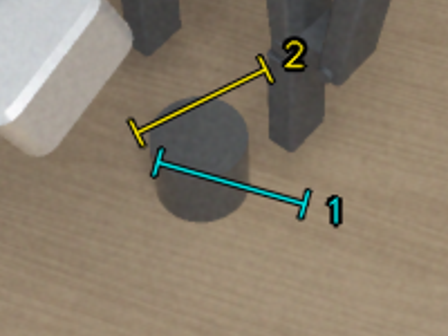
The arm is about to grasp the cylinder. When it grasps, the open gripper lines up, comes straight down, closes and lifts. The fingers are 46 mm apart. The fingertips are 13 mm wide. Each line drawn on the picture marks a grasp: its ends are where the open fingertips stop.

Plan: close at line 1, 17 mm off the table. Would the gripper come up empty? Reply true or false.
true
